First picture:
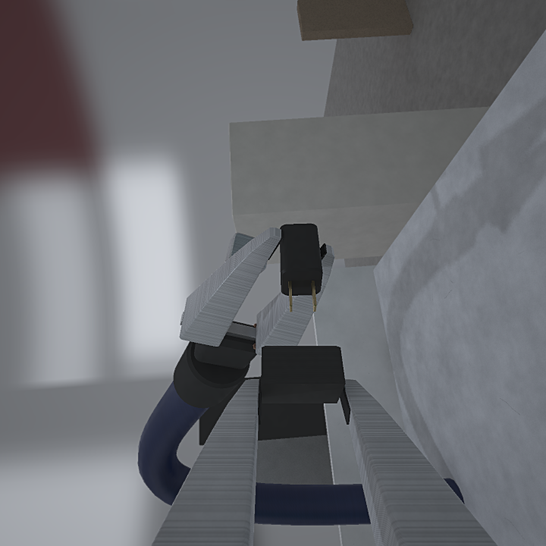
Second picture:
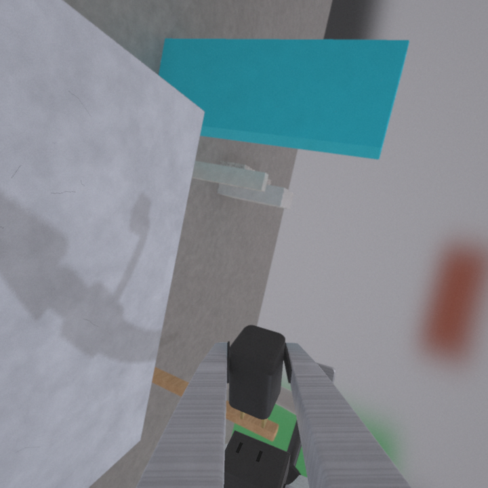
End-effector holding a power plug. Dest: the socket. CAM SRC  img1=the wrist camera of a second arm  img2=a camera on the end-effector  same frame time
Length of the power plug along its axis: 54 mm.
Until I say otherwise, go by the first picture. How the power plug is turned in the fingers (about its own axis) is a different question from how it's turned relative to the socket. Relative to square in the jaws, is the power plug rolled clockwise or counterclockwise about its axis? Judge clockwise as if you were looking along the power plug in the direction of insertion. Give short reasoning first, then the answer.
Across its leading end, its midline runs from (289, 309) to (316, 308)
Square in the fingers, that would run from (291, 305) to (314, 311)
So it's rolled about 26° clockwise
Answer: Clockwise
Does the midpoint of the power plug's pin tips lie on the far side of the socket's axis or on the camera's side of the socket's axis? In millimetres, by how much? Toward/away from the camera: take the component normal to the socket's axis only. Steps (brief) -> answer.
The first picture: leading end at (303, 309), socket at (308, 354)
The second picture: leading end at (253, 419), socket at (249, 451)
Let g be the gap along the axis, d the offset away from the first picture's camera, and s the offset to the right in the first picture
s ≈ -1.0 mm
In the first picture it looks 23.4 mm out along the axis: 0.9 g - 0.44 d = 23.4
In the second picture it looks 15.3 mm out along the axis: 0.57 g - 0.74 d + 0.35 s = 15.3
Solving: g = 25.1 mm, d = -1.8 mm
Answer: Camera's side, 1.8 mm
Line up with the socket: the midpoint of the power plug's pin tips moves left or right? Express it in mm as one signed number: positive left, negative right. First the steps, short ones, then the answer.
Leading end at (303, 309), socket at (308, 354)
Gap along the axis ≈ 25.1 mm
Pushed straight in, it lands at (305, 352)
Its miss has a component of 2.1 px left
Scale that way ≈ 2.06 px/mm
Offset = 2.1 / 2.06 = 1.0 mm
Answer: -1.0
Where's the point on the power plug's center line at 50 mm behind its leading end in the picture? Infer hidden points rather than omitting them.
(298, 241)
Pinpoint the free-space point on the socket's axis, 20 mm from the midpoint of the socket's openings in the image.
(305, 318)
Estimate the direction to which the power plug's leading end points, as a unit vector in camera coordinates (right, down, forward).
[0.00, 0.78, -0.63]
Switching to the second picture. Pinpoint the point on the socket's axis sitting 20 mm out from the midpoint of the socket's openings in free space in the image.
(250, 427)
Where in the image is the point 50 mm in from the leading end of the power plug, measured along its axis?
(257, 347)
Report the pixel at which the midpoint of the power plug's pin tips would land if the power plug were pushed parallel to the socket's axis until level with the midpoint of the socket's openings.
(252, 449)
